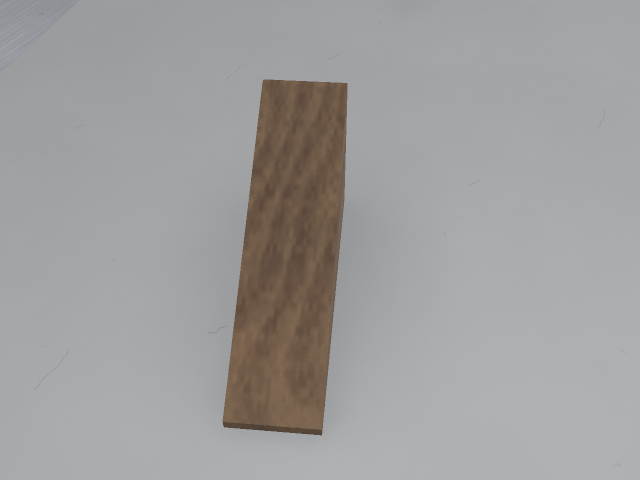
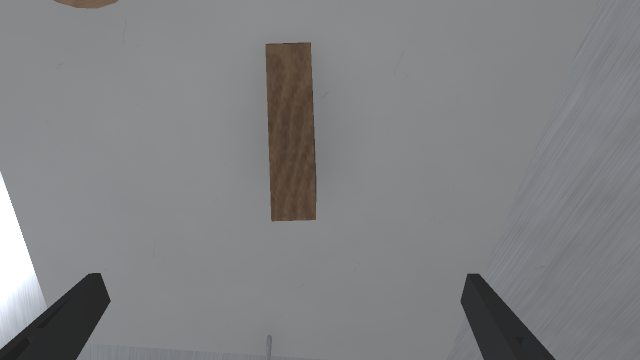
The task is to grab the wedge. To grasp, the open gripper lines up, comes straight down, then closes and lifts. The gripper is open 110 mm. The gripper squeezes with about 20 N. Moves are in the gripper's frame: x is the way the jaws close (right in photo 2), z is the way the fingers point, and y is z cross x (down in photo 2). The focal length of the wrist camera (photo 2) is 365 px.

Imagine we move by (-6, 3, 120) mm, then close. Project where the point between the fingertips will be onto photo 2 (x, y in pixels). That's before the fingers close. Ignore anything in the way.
(291, 144)

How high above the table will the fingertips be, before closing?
22 mm

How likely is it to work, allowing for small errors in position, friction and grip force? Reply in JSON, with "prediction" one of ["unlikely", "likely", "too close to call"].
{"prediction": "likely"}
